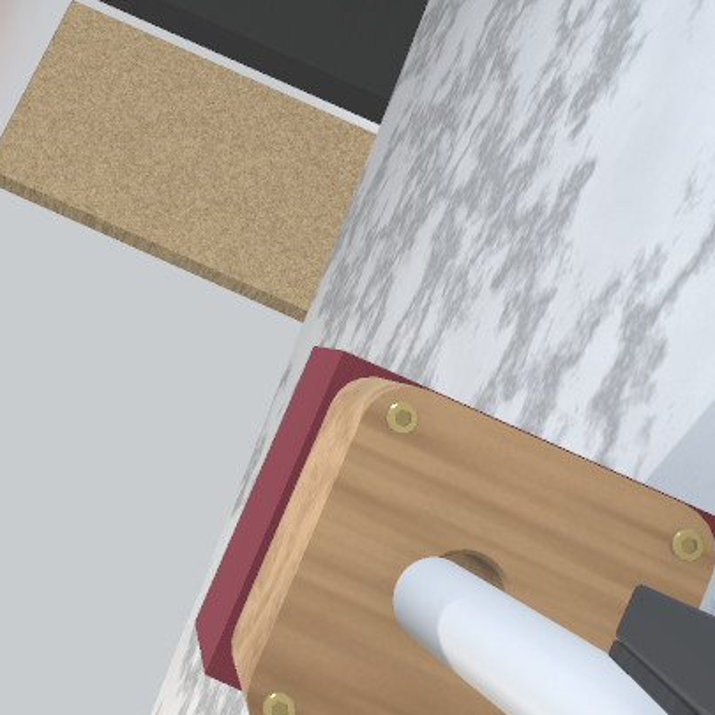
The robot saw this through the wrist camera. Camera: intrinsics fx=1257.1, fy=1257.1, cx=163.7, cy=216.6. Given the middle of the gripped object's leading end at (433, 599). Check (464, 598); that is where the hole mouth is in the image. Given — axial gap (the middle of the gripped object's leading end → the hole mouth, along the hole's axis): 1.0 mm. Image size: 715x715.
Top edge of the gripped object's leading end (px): (433, 557)
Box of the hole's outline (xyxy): [421, 554, 506, 642]
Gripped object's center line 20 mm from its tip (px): (487, 637)

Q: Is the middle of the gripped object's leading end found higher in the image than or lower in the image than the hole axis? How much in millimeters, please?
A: 0 mm

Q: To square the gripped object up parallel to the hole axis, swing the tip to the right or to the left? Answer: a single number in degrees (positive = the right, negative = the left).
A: +7

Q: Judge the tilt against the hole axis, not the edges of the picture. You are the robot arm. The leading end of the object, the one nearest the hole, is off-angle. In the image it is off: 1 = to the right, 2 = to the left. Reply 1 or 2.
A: 2

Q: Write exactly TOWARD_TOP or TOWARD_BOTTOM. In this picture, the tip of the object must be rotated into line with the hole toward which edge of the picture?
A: TOWARD_BOTTOM
